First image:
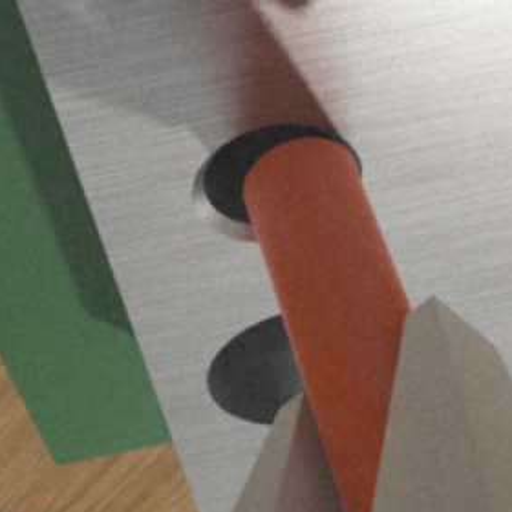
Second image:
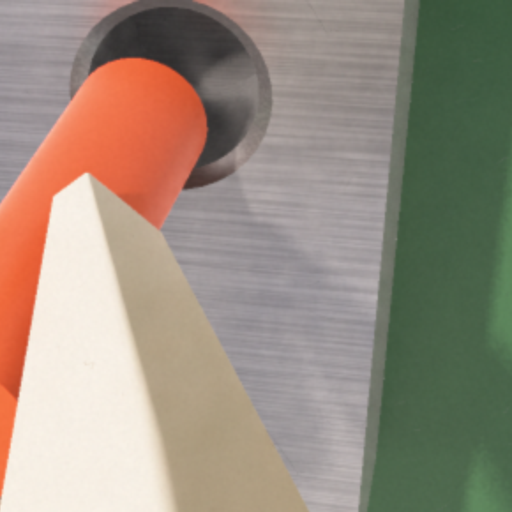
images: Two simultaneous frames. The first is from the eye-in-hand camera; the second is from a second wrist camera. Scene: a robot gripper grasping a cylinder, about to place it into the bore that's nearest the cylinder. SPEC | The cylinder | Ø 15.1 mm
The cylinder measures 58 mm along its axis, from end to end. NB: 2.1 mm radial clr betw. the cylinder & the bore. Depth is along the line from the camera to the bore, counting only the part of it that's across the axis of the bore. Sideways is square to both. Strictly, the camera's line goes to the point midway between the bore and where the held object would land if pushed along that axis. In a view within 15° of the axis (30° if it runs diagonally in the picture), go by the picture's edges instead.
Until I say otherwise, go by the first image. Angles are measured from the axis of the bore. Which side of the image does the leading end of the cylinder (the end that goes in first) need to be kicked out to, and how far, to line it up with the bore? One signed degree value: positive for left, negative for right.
-4.7°
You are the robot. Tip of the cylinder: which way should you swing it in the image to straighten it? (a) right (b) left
a
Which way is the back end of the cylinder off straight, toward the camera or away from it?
Toward the camera, by 3.8°.
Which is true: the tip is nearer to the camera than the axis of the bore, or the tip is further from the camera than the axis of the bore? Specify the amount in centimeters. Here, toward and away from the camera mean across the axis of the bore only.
Nearer, 0.21 cm
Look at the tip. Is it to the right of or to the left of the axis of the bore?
Right
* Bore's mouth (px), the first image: [277, 186]
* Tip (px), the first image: [300, 183]
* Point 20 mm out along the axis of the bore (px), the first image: [305, 307]
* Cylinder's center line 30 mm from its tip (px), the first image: [362, 358]
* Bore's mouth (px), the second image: [169, 96]
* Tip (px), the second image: [140, 121]
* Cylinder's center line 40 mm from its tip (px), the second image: [21, 317]
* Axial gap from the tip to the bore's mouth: 0.21 cm
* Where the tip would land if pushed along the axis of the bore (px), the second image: [144, 113]
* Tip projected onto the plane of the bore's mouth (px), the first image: [297, 170]
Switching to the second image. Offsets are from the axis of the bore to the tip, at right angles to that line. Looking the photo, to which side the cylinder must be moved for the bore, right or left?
Right
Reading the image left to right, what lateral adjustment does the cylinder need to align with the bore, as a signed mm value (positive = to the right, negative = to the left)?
+1.6 mm
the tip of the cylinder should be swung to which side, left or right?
left
